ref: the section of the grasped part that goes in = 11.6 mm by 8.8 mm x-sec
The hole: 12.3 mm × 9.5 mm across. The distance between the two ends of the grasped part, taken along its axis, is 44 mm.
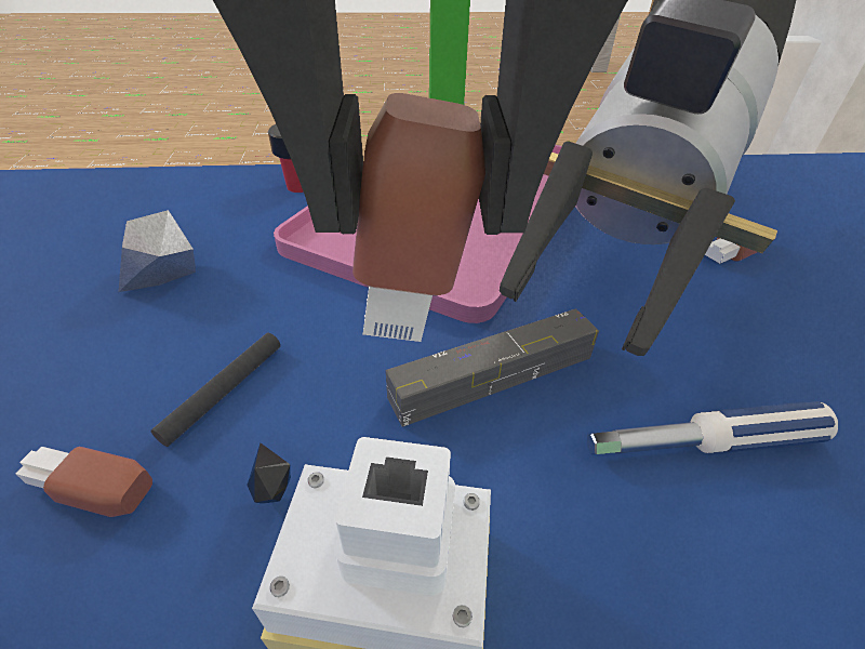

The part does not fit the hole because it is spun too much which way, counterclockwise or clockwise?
counterclockwise
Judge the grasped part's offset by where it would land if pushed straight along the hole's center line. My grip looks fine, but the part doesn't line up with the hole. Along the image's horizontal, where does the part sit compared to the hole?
To the right of it.
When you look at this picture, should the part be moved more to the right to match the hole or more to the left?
left
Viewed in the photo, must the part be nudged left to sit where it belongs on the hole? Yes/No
Yes
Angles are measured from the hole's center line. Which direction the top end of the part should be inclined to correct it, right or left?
It should be inclined to the left.
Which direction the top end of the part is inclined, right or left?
It is inclined to the right.
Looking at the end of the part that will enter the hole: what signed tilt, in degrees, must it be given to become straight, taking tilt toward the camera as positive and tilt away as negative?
2°
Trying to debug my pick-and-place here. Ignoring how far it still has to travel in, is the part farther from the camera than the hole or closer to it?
Farther
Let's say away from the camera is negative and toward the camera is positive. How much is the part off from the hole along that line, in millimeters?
-12.4 mm
